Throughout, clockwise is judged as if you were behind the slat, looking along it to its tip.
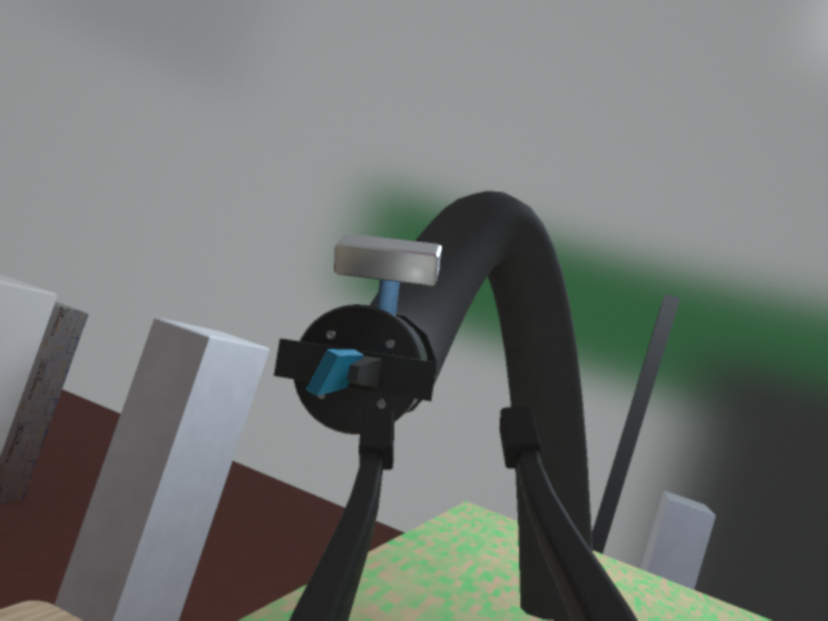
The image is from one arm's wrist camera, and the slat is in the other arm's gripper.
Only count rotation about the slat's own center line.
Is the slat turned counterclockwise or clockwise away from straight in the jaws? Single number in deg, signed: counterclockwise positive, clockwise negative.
+19
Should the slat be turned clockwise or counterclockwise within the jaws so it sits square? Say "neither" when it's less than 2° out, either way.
Clockwise
